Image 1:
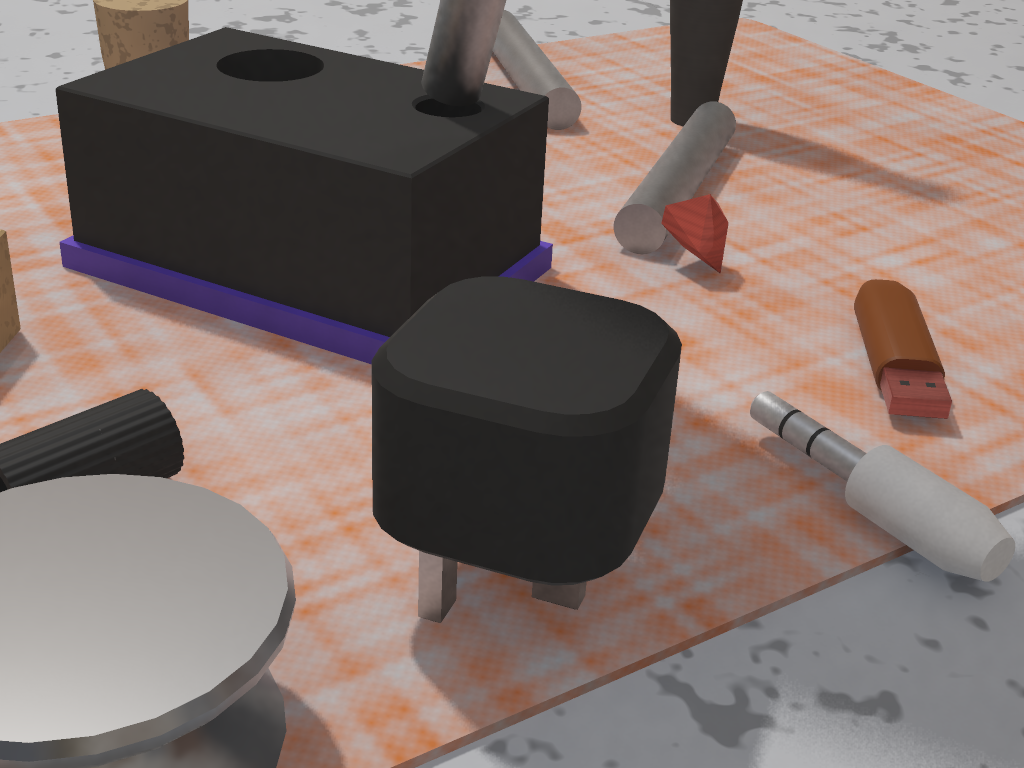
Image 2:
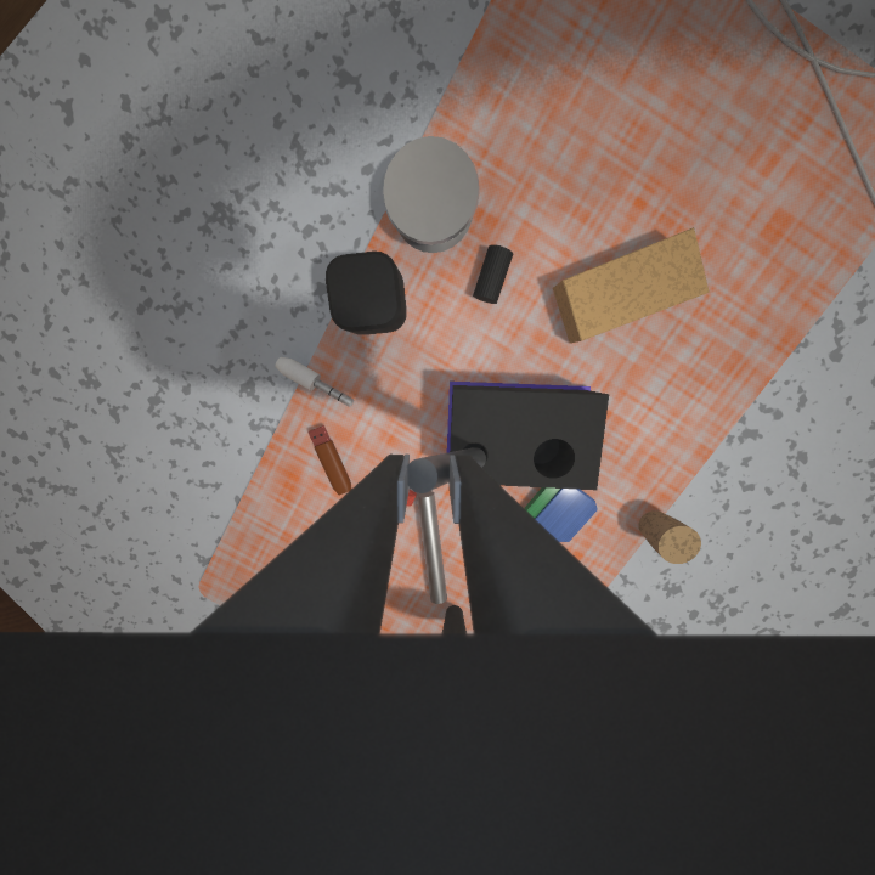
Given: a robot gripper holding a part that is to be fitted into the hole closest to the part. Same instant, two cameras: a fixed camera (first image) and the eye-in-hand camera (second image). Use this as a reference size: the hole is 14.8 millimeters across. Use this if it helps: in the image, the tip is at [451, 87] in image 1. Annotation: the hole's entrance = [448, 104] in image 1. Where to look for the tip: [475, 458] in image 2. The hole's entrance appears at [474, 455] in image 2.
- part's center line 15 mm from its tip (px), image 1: [465, 30]
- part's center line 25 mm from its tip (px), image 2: [464, 462]
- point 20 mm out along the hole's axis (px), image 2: [476, 463]
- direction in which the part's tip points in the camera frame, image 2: [0.34, -0.02, 0.94]
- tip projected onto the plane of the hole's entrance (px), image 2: [474, 457]
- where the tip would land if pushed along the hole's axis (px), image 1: [450, 103]
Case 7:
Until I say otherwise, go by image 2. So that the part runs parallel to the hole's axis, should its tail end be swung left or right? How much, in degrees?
17° right
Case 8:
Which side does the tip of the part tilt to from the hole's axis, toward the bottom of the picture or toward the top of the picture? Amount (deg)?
9° down
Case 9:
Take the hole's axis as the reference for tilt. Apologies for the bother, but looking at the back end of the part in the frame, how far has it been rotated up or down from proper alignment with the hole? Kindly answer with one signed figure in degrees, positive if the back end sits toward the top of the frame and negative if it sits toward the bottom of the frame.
+9°
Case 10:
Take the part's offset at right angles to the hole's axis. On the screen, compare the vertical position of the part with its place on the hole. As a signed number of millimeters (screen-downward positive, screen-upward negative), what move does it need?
-1 mm
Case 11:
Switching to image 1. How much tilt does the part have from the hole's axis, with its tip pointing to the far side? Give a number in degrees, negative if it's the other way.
17
